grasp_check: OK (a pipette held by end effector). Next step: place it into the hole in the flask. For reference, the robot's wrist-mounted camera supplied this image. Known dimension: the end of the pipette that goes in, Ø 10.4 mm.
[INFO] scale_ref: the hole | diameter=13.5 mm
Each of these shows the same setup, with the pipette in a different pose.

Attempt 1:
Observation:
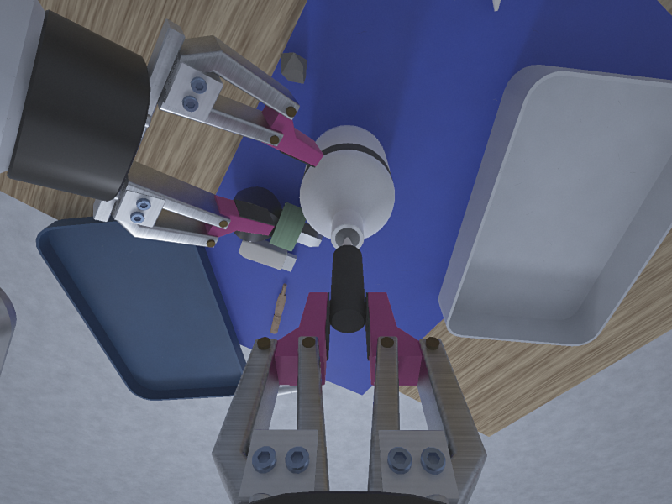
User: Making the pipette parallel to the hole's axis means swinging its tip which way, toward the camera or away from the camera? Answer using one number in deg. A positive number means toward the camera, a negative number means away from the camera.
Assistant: 0
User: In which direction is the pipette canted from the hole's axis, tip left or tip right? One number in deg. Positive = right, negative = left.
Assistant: 0
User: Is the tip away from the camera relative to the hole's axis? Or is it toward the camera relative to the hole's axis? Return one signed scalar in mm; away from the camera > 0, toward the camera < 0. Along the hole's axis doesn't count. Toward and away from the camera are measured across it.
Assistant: 0
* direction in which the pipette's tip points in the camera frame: [0.01, -0.55, 0.84]

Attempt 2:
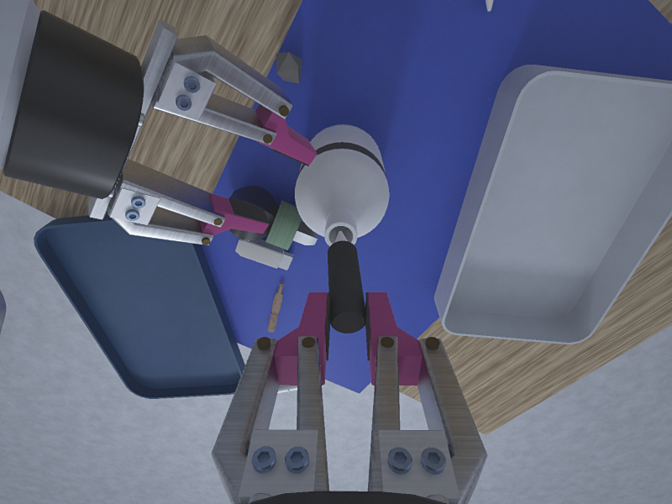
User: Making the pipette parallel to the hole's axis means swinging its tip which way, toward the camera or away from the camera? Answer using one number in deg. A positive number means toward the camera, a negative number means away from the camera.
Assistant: -4
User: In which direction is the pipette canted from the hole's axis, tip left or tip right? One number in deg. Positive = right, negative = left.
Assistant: -4
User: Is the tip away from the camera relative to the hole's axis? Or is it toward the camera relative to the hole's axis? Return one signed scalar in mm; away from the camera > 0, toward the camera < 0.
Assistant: -4
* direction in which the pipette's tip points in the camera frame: [-0.05, -0.61, 0.79]

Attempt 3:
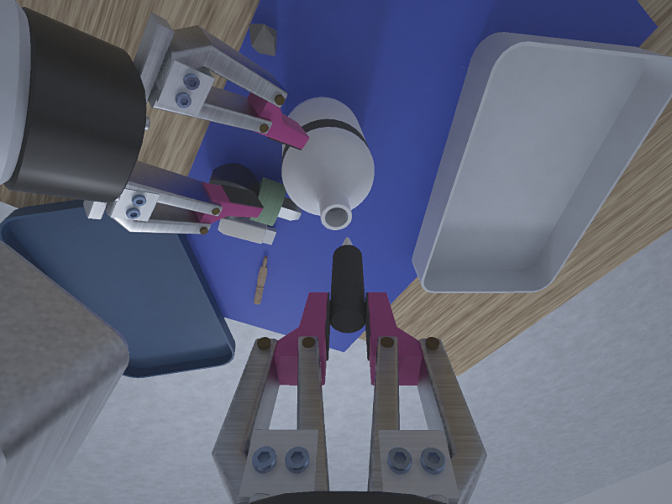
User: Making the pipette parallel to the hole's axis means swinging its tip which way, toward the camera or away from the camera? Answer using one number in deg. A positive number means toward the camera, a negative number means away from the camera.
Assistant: 8
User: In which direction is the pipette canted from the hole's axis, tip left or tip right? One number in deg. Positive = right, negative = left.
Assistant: 6
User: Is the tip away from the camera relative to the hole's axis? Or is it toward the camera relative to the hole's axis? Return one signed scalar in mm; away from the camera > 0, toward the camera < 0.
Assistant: 3
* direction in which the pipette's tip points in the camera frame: [0.01, -0.55, 0.84]

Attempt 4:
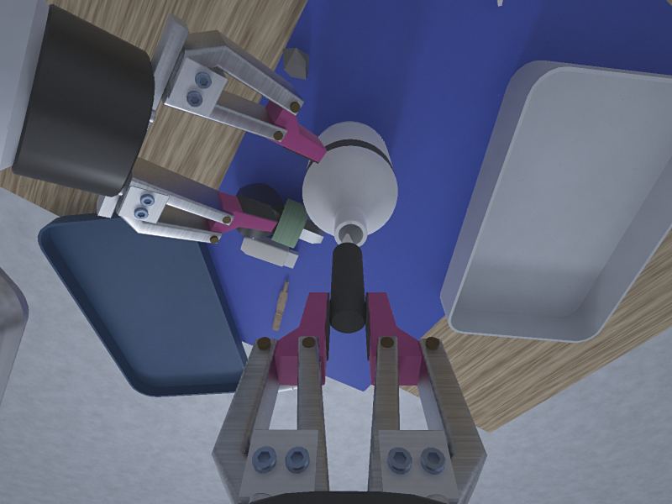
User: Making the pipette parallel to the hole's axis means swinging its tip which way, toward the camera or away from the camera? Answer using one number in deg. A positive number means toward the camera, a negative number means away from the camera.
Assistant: -2
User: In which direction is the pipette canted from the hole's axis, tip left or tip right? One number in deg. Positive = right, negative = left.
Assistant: 0
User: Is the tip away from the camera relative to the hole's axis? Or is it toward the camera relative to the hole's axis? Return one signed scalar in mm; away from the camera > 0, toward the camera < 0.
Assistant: -1
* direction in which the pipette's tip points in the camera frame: [0.01, -0.58, 0.81]

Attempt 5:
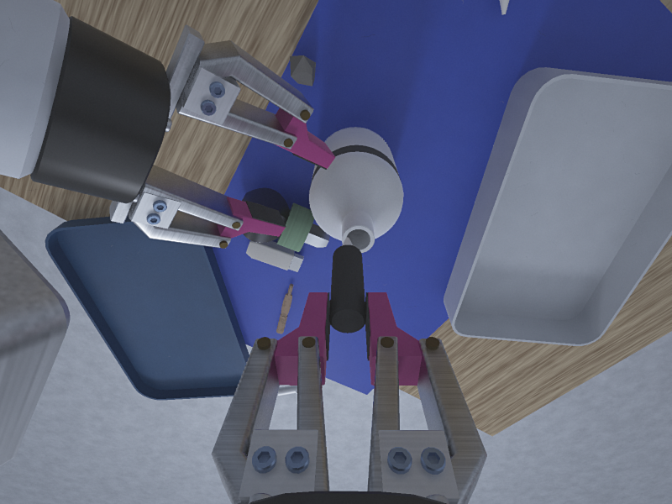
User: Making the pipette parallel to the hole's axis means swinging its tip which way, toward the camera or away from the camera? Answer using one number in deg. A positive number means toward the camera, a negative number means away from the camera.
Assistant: 0
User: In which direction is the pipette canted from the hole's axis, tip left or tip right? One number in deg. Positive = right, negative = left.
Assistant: 0
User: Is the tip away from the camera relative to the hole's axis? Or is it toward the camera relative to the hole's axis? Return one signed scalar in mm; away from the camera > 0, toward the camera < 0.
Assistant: -2
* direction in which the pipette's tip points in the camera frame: [0.01, -0.55, 0.84]
